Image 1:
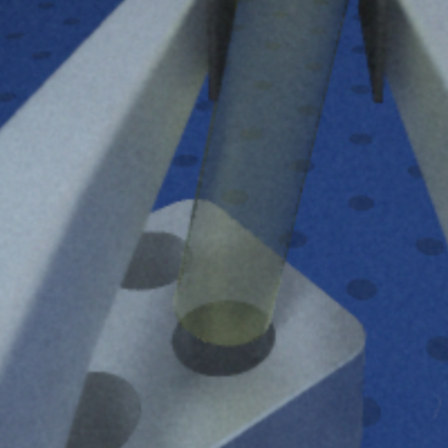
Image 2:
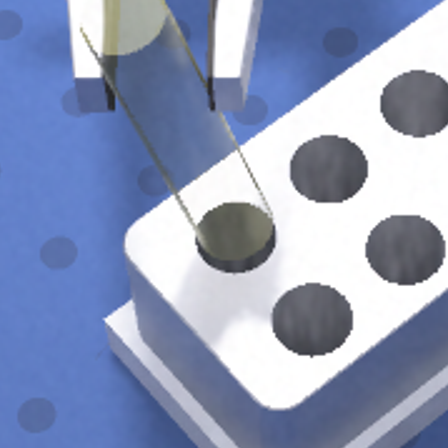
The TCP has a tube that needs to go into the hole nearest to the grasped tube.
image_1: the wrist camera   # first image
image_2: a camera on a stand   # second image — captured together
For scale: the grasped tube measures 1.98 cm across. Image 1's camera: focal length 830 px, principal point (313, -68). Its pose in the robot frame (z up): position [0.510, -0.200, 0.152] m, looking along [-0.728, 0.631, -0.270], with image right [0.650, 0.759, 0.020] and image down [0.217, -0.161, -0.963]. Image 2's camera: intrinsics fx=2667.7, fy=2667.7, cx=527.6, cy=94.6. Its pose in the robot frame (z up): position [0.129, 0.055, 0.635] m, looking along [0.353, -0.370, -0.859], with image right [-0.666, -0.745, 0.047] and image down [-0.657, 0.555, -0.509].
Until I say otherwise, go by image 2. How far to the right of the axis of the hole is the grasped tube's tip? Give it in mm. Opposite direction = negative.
+0.4
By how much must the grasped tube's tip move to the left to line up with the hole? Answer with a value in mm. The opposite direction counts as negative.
+0.4
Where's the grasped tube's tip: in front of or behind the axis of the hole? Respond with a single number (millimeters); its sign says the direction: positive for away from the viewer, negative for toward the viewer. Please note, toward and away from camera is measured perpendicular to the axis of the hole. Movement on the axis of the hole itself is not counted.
-0.2
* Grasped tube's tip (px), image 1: (221, 311)
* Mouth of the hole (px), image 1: (224, 336)
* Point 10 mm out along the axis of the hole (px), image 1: (223, 294)
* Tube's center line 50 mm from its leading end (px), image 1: (272, 86)
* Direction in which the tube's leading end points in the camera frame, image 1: [-0.21, 0.94, 0.25]
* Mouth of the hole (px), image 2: (236, 237)
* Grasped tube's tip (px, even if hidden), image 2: (236, 227)
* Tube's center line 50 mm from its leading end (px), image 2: (185, 132)
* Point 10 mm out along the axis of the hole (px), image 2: (234, 218)
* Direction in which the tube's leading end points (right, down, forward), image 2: [0.15, 0.49, 0.86]
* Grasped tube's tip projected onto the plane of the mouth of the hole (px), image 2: (237, 237)
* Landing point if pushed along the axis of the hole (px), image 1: (222, 335)
